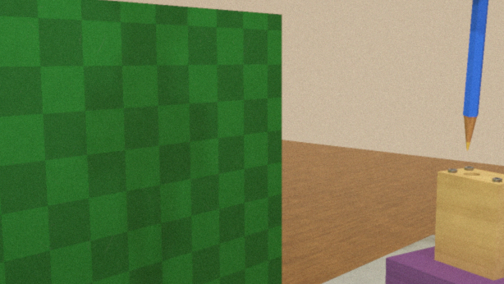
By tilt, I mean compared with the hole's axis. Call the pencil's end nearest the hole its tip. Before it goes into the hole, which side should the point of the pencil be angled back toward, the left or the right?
It should be angled back toward the right.
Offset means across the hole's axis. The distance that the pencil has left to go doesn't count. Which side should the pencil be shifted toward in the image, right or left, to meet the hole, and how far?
Right, 3 mm
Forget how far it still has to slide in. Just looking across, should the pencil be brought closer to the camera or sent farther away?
closer
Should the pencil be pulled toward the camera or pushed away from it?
pulled
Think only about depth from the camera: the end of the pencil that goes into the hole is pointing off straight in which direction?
Away from the camera
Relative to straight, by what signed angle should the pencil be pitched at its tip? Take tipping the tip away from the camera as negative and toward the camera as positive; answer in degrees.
+9°
